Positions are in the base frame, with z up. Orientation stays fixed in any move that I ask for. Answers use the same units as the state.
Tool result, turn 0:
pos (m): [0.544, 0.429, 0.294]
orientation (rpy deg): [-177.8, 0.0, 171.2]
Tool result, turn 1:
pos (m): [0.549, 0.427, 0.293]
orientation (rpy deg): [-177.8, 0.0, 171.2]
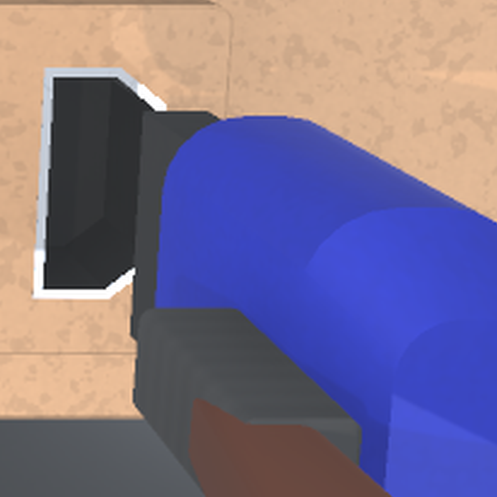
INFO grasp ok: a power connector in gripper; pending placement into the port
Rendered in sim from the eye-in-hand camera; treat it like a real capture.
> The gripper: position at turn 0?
[0.544, 0.429, 0.294]

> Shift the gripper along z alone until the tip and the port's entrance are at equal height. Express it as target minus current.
[0.000, 0.000, -0.010]

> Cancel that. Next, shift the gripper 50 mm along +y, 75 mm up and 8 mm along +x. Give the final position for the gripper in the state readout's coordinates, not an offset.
[0.557, 0.477, 0.368]
